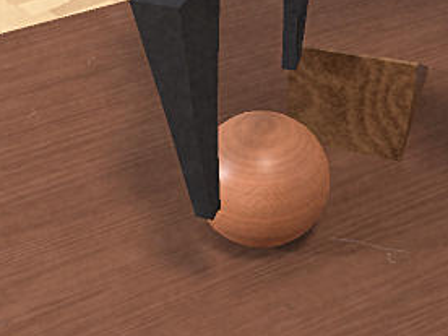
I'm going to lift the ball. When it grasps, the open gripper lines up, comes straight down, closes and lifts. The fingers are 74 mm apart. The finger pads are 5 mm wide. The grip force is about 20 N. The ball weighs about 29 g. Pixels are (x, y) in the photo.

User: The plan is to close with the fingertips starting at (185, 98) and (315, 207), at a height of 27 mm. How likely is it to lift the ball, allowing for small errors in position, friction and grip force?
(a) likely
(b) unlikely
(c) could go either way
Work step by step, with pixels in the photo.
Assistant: Way in: clear.
The fingers overlap it by 19 mm from their tips.
Width at the pads: 43 mm
Once gripped, the pads press on it about 10° from head-on.
Weight: about 29 g
Center of mass: (260, 179), 2 mm horizontally from the middle of where it's gripped
The pads can hold that.
Answer: a
